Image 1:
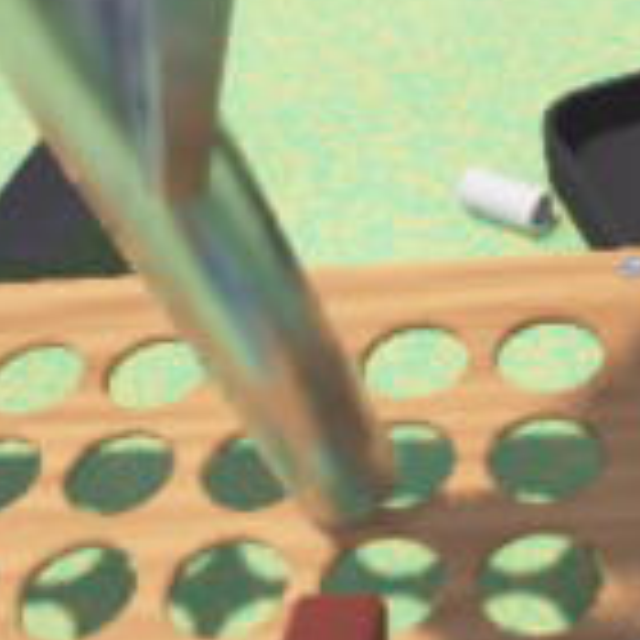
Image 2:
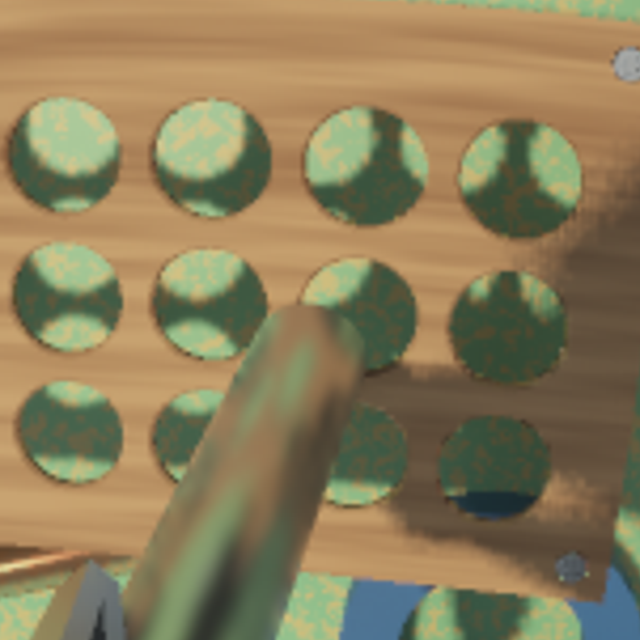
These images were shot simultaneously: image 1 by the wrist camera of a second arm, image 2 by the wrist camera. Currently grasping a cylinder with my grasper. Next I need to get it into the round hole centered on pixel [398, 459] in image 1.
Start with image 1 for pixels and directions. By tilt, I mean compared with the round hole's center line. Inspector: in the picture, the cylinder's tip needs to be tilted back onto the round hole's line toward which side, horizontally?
Left
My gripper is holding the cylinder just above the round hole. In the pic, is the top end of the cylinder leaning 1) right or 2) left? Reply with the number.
2
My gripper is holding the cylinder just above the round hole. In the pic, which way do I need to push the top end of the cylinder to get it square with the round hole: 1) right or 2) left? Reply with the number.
1
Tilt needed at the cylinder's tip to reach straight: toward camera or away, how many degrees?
Toward, 8°
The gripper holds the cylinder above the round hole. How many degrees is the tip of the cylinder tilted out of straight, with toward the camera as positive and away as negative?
-8°
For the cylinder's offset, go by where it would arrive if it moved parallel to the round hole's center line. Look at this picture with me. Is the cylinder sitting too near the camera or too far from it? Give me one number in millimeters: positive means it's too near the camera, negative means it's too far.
+2.7 mm
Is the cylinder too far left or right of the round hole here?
left
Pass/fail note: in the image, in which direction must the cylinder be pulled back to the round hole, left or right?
Right
